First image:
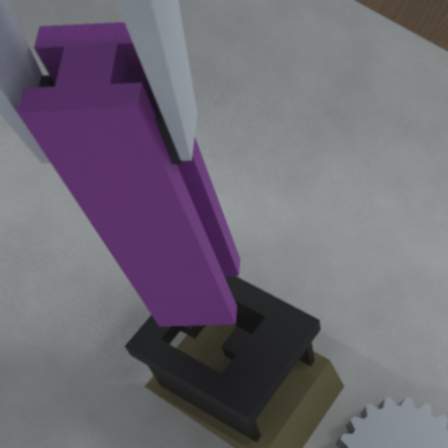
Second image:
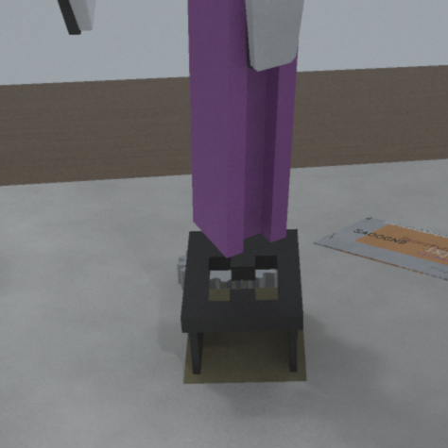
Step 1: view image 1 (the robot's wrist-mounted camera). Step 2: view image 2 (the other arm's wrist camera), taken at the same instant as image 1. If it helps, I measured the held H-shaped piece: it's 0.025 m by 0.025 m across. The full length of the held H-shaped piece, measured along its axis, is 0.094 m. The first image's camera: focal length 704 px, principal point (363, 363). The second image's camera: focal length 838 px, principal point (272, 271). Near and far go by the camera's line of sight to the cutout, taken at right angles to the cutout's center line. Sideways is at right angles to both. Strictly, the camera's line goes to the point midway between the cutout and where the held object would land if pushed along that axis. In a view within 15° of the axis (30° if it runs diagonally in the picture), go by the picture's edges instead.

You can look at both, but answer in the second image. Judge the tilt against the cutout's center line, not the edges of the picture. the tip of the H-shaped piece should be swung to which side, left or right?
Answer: right

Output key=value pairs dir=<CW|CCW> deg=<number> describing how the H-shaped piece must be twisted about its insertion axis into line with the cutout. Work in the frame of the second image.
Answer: dir=CW deg=31.5
